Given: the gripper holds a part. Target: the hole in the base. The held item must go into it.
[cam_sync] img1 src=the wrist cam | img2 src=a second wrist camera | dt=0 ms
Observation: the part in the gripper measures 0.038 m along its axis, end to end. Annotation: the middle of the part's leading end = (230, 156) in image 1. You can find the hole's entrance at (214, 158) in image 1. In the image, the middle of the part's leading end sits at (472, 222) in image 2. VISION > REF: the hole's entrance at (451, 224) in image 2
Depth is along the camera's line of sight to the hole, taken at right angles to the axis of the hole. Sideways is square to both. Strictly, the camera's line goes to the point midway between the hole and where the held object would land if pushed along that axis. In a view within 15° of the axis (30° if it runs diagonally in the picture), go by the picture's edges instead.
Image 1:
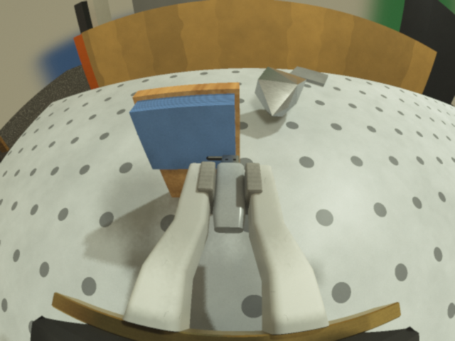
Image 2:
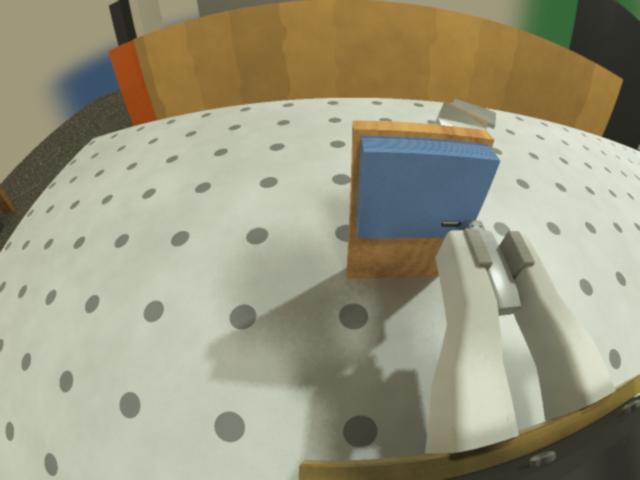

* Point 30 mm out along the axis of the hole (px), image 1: (209, 211)
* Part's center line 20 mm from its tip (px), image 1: (229, 190)
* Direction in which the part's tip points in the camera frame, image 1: [0.03, -0.75, 0.66]
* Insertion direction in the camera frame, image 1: [0.03, -0.75, 0.66]
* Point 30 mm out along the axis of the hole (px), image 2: (475, 291)
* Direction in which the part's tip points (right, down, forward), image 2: [0.03, -0.75, 0.66]
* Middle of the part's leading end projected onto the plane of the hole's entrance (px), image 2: (471, 219)
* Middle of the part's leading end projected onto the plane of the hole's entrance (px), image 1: (230, 154)
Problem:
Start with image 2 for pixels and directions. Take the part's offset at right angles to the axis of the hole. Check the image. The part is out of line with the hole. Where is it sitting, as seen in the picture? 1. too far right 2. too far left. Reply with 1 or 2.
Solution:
1
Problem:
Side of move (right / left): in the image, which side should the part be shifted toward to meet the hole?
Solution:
Left
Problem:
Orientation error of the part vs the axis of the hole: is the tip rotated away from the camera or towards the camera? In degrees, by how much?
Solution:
0.0°
